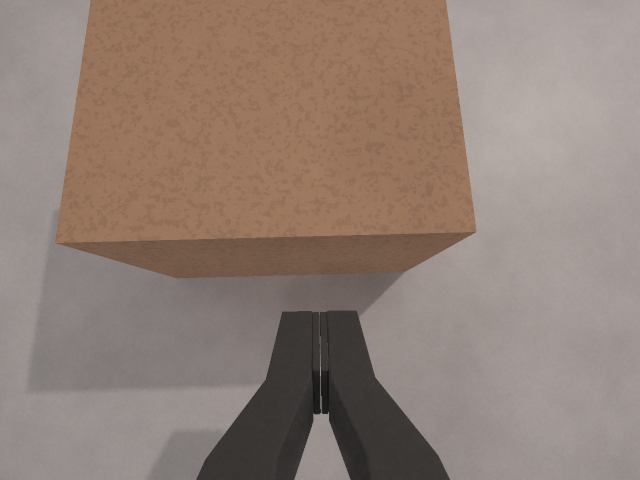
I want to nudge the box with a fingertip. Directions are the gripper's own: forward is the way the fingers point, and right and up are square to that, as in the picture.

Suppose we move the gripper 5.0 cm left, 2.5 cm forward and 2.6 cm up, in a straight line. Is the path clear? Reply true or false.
false
